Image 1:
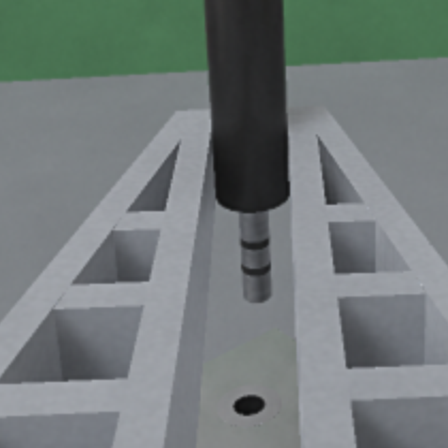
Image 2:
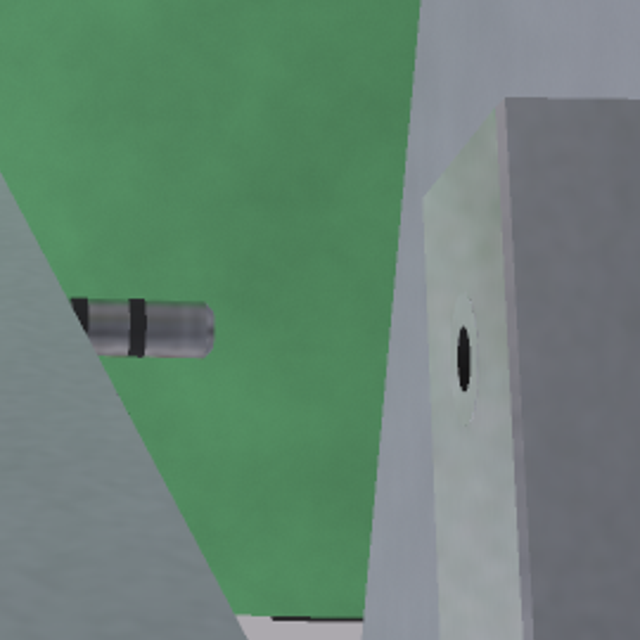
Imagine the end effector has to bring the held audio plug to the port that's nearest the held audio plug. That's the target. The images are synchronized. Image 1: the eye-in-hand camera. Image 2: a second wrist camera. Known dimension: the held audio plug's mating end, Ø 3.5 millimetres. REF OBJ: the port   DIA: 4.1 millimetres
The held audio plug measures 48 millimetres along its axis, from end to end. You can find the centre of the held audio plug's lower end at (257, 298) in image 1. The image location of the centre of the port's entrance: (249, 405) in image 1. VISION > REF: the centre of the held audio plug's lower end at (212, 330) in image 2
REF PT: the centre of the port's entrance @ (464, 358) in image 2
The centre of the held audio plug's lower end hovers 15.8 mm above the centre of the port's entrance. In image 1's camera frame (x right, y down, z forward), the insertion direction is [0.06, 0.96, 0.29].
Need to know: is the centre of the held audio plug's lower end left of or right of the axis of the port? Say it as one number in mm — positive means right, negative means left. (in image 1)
2

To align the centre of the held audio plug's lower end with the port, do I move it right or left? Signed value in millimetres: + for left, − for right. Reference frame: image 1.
2

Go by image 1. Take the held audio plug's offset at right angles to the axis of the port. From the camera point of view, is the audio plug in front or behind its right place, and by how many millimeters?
In front, 1 mm

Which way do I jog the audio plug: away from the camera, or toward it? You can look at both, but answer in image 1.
away

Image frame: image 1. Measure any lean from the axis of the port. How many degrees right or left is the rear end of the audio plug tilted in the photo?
2° right.

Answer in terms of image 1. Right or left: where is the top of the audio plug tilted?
right

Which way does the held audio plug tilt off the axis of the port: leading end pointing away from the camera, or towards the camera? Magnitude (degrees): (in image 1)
Away, 3°

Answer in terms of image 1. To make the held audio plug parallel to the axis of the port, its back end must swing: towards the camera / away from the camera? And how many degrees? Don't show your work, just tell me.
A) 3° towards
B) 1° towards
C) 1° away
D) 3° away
D

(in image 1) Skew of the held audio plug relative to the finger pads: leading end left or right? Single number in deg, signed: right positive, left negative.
0

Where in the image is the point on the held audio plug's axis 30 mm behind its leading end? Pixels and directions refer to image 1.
(246, 65)

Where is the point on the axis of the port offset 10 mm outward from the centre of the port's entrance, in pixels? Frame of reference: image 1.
(242, 336)

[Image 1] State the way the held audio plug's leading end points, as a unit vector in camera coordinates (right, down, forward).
[0.02, 0.94, 0.33]

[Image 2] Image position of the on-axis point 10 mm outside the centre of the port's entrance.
(303, 356)

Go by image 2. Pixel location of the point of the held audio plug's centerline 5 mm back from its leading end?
(130, 327)

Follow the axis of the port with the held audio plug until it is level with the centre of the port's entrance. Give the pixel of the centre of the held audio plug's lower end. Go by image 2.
(471, 334)

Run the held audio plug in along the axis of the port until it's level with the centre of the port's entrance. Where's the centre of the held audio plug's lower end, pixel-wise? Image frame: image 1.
(267, 409)
